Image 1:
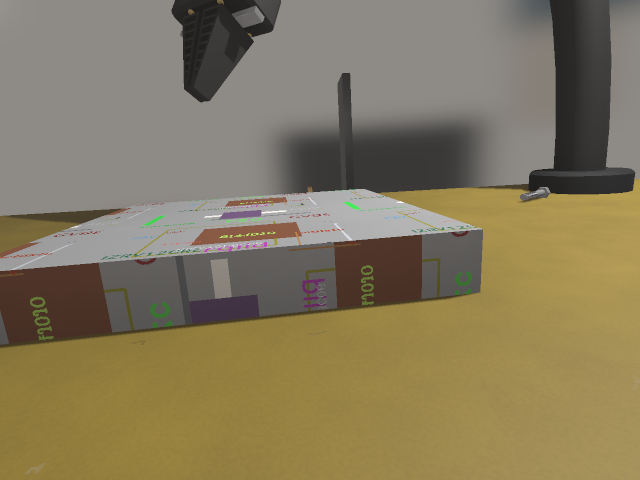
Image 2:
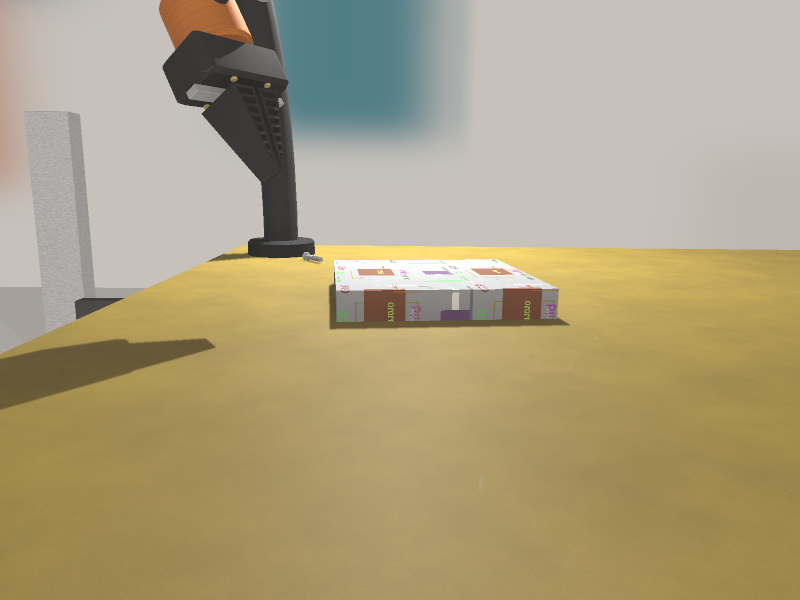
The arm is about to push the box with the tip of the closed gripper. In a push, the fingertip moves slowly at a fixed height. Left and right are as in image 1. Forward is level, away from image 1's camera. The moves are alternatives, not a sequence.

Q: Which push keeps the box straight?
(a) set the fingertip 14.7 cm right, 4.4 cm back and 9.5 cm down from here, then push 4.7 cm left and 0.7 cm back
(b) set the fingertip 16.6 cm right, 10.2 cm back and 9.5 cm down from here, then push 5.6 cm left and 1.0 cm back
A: (b)
